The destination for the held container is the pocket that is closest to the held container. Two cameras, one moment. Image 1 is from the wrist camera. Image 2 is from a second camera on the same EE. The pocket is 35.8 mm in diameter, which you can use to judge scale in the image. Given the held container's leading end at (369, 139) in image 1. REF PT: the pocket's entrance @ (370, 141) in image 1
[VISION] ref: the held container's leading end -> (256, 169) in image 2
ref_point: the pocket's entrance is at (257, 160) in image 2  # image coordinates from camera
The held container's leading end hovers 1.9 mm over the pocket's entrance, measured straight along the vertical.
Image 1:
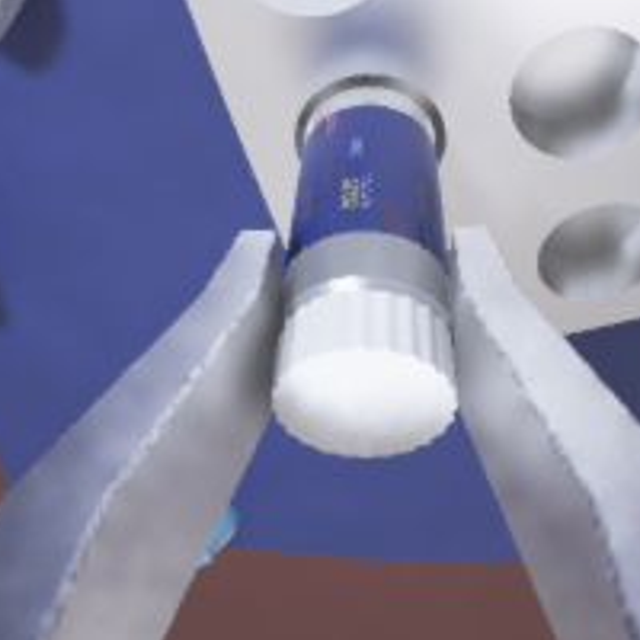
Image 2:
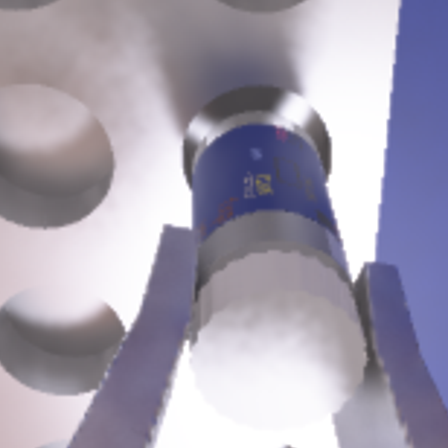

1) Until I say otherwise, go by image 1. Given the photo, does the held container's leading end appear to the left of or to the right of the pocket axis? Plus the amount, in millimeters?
0.1 mm left
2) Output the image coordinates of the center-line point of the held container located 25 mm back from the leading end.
(368, 205)
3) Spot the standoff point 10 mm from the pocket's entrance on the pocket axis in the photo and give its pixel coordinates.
(369, 165)
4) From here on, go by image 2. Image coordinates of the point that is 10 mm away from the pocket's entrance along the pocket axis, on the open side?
(260, 177)
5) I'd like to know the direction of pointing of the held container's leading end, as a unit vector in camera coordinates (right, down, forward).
[-0.06, -0.55, 0.83]
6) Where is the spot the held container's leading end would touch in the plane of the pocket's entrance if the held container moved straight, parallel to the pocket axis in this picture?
(256, 166)
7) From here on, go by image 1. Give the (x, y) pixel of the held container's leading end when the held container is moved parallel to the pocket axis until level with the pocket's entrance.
(370, 135)
